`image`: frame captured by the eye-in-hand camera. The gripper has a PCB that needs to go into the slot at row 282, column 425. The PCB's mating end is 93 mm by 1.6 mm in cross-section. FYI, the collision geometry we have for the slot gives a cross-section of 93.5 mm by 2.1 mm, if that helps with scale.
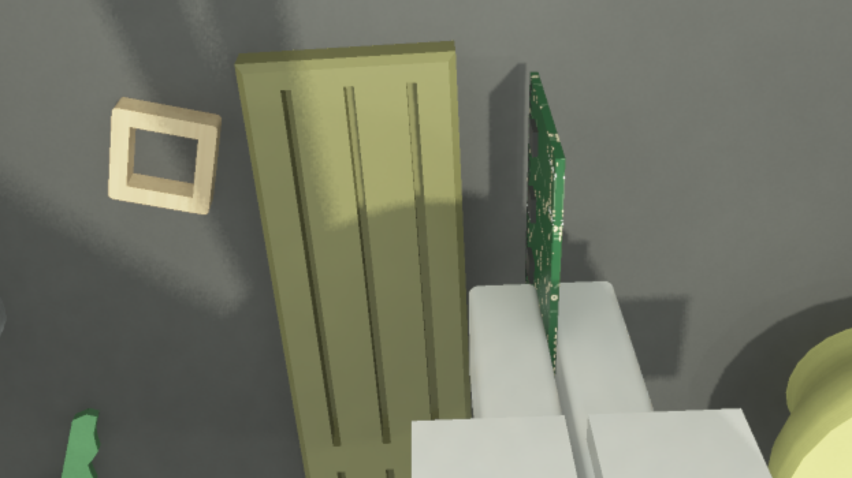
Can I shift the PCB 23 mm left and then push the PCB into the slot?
Yes. It's already straight, so go ahead.
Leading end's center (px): (528, 274)
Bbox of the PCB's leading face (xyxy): [521, 82, 537, 426]
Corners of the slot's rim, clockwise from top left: (406, 92), (417, 91), (440, 434), (432, 435)
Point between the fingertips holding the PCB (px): (538, 328)
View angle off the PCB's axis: 33°
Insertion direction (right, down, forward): [-0.02, -0.53, 0.85]
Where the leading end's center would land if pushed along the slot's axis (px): (528, 271)
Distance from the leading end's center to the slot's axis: 23 mm
